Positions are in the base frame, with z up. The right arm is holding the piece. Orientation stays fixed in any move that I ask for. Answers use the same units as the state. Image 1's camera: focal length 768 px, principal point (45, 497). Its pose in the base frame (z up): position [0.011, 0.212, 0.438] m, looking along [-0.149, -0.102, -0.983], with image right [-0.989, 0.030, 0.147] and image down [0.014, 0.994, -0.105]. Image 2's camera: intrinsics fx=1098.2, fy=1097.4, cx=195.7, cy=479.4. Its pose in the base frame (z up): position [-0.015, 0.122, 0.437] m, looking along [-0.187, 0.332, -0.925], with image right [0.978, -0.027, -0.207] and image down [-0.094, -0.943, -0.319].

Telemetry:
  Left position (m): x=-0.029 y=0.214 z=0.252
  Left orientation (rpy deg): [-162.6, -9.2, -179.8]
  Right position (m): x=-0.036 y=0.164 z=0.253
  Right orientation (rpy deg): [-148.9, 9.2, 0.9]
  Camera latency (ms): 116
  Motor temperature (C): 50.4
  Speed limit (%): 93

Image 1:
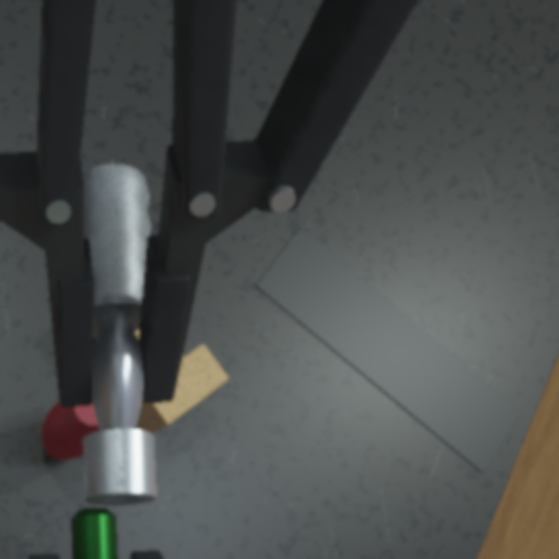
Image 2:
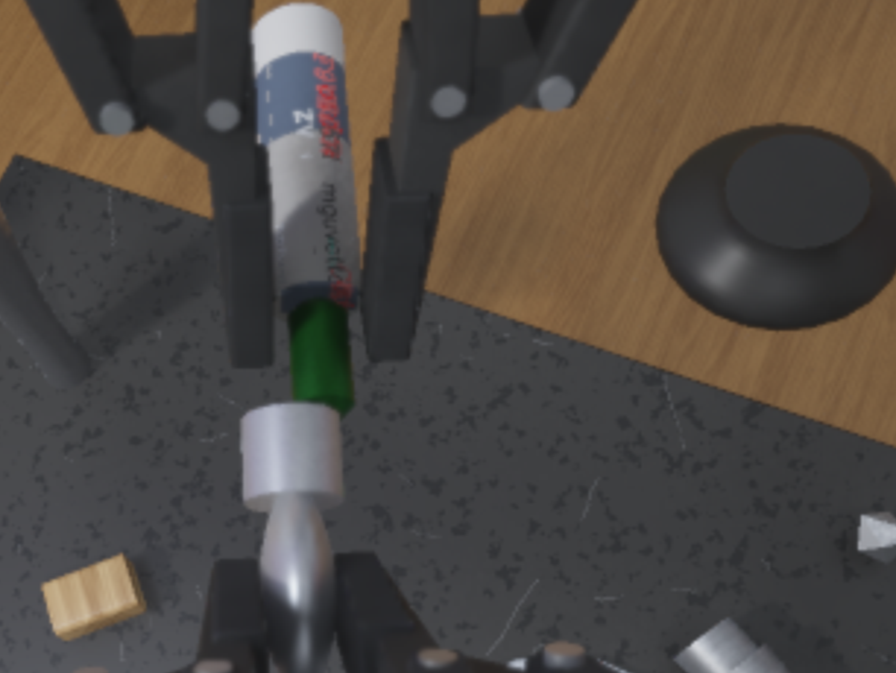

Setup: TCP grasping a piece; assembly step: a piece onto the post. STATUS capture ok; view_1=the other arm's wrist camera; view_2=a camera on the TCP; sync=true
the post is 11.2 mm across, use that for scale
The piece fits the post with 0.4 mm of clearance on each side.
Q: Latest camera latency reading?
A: 116 ms
